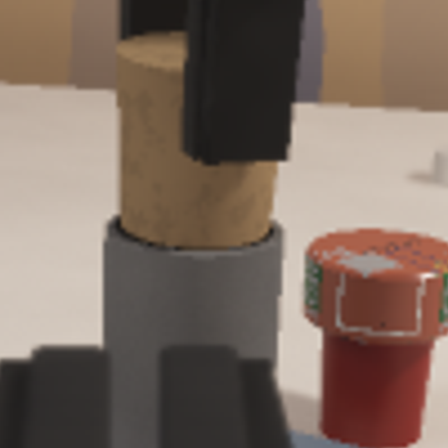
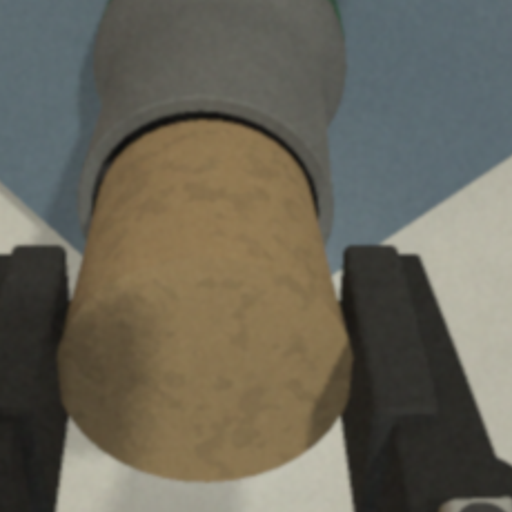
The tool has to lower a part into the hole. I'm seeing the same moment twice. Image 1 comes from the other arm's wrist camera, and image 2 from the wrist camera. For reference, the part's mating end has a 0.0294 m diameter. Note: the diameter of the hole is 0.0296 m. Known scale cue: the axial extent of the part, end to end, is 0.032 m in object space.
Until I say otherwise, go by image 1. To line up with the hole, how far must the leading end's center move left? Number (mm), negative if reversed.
0.0
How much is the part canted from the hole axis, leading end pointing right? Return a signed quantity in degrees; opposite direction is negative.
-1
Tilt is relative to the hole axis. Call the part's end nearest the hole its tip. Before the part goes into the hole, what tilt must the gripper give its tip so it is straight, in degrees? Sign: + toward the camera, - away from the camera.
+3°
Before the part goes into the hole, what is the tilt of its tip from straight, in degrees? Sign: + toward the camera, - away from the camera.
-3°
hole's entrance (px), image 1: (194, 227)
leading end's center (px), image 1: (194, 222)
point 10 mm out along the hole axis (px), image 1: (196, 174)
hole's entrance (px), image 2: (204, 213)
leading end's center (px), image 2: (204, 217)
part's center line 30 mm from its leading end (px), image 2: (204, 369)
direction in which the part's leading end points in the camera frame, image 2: [0.00, -0.59, 0.81]
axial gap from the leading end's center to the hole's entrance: 0.9 mm
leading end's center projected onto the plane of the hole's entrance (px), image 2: (205, 213)
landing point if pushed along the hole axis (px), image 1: (194, 227)
